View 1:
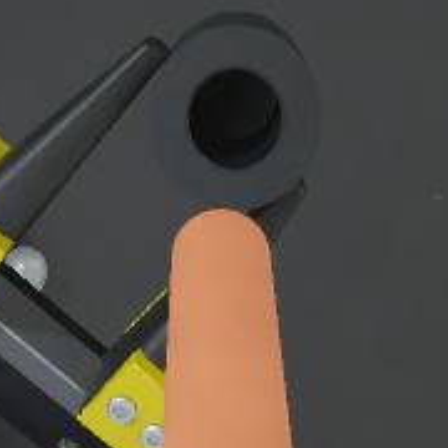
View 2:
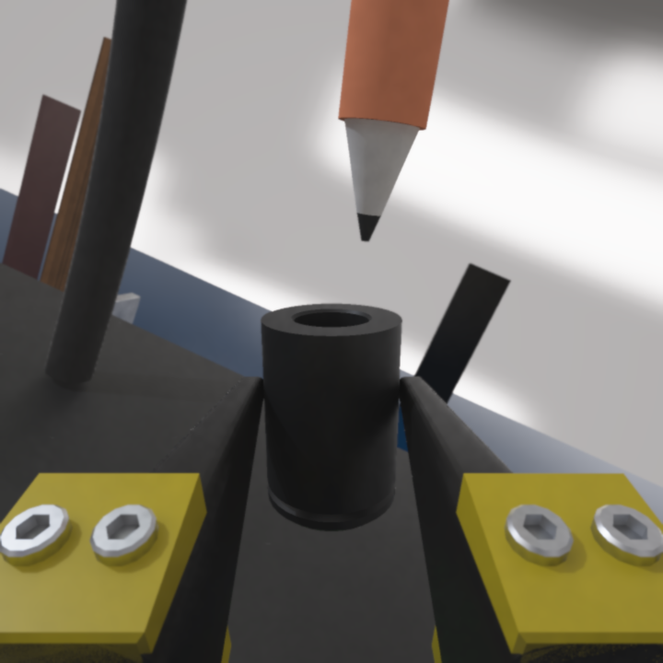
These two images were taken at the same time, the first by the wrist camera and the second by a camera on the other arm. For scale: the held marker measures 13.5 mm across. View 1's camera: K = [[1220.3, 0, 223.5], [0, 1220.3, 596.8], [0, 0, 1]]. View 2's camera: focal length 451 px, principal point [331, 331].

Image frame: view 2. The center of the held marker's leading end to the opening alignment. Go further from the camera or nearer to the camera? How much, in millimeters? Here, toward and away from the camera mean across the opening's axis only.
Further, 9.4 mm

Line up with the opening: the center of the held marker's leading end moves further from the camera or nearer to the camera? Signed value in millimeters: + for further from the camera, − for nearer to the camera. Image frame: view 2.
9.4

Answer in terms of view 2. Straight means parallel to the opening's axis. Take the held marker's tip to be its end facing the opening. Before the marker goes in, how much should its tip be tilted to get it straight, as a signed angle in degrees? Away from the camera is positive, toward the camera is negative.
-5.4°

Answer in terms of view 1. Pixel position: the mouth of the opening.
[235, 121]

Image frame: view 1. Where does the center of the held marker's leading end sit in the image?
[219, 212]

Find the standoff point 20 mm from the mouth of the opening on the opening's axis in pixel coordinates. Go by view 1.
[234, 140]

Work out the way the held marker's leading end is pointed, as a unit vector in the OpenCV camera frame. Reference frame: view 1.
[-0.01, -0.61, 0.80]

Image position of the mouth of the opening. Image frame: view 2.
[331, 317]

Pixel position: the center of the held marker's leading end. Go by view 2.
[365, 240]

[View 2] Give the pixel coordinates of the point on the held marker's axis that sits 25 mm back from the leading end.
[389, 70]

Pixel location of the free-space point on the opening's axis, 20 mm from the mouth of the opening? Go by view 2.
[331, 211]

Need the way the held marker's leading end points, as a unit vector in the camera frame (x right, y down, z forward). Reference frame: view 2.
[-0.12, 0.93, 0.35]

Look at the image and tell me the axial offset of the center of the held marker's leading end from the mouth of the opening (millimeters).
15.2 mm

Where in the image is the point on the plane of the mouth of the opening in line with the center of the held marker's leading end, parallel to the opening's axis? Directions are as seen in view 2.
[363, 329]

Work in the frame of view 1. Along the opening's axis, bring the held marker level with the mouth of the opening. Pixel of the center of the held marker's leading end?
[220, 192]
